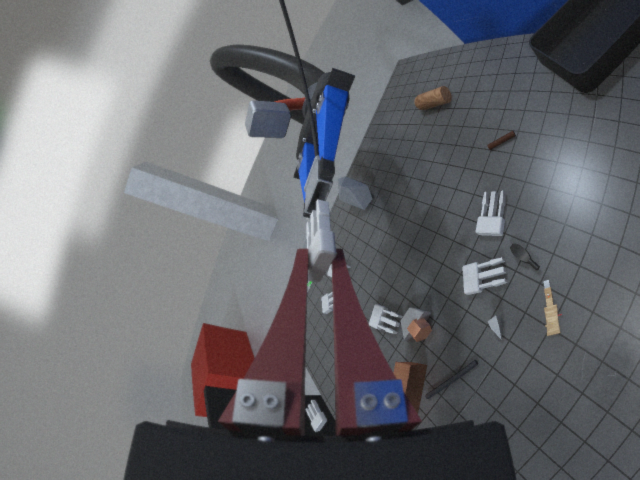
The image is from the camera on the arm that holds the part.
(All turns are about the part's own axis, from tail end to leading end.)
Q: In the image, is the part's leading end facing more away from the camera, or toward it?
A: Away
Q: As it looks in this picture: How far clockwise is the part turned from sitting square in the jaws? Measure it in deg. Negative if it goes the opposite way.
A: 19
